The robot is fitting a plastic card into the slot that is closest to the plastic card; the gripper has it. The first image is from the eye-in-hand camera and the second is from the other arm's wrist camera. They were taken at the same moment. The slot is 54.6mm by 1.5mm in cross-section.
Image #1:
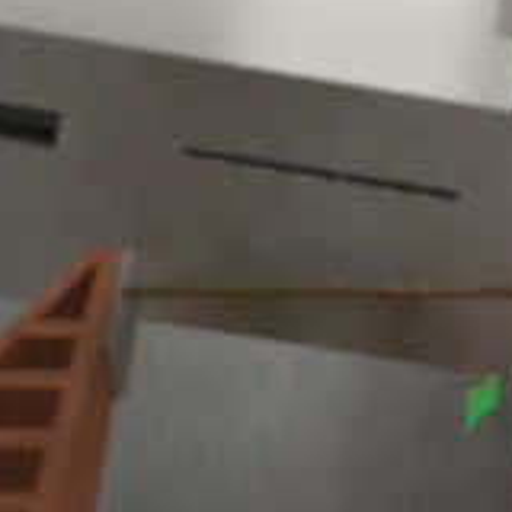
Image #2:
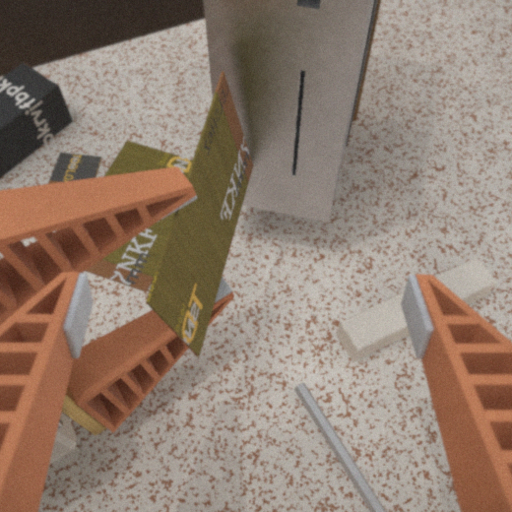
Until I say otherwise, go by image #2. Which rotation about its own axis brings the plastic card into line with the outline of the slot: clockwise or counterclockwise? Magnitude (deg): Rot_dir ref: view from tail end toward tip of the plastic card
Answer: clockwise, 9 degrees

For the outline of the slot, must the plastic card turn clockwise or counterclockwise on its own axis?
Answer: clockwise

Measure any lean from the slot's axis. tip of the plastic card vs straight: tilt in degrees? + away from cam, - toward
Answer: -7°

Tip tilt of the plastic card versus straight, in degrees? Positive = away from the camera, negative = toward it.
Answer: -7°
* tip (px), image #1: (299, 286)
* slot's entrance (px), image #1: (322, 173)
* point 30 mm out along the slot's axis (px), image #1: (324, 152)
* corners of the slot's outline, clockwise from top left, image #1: (187, 147), (458, 192), (456, 199), (186, 155)
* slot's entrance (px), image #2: (297, 129)
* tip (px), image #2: (239, 123)
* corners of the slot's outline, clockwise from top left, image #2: (300, 72), (304, 73), (295, 174), (292, 174)
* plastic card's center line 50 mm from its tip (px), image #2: (204, 238)
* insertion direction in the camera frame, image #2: [0.24, -0.86, 0.45]
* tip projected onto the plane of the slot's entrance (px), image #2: (241, 117)
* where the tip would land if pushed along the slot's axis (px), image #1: (299, 286)
